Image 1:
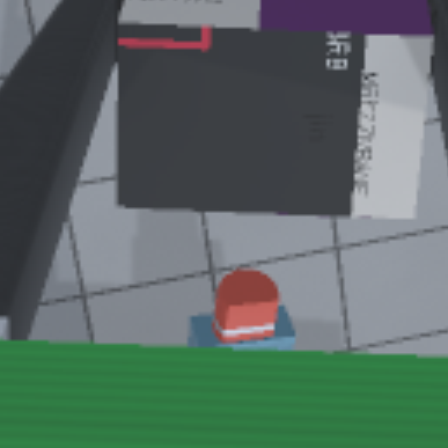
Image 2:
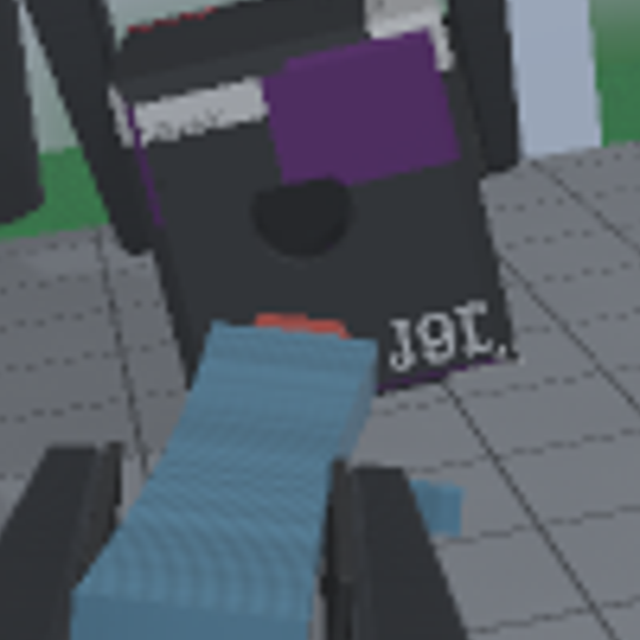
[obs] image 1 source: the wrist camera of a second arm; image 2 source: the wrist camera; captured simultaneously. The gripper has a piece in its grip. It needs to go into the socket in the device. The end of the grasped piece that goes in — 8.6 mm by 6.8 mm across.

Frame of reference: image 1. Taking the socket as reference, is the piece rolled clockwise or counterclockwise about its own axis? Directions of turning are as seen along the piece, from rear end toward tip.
clockwise

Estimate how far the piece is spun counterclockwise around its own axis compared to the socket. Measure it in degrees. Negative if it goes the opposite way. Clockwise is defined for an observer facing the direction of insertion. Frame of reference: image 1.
-18

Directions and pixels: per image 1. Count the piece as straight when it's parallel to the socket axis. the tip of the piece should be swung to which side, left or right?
left

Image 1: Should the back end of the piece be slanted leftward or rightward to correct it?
It should be slanted rightward.
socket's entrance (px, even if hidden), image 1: (262, 127)
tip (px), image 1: (249, 290)
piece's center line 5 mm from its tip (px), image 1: (243, 322)
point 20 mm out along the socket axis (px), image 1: (256, 252)
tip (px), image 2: (299, 343)
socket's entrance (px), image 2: (302, 214)
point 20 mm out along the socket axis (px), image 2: (302, 288)
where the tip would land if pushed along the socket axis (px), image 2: (299, 232)
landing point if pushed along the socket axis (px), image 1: (258, 118)

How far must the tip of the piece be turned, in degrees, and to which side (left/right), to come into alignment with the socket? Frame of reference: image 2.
7 degrees, left
